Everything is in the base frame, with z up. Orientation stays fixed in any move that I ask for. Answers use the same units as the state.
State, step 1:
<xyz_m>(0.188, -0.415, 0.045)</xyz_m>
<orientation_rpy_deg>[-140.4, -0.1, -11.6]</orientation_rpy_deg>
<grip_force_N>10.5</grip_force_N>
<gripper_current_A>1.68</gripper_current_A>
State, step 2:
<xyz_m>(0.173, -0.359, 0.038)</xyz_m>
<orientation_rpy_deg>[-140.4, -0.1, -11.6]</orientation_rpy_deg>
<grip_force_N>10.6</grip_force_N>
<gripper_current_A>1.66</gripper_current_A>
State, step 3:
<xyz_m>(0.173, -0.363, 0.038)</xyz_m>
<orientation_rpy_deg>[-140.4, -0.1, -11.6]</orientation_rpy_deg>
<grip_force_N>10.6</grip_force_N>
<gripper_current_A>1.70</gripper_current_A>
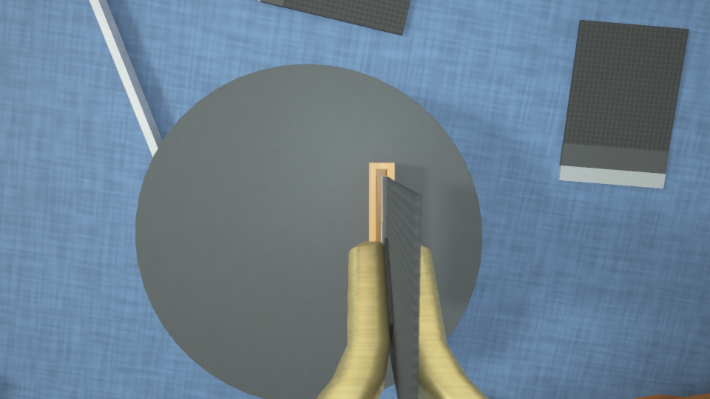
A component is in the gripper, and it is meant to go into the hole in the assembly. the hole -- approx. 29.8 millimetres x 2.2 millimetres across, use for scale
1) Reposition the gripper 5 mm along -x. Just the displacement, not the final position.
(-0.005, 0.000, 0.000)

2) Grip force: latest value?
10.6 N
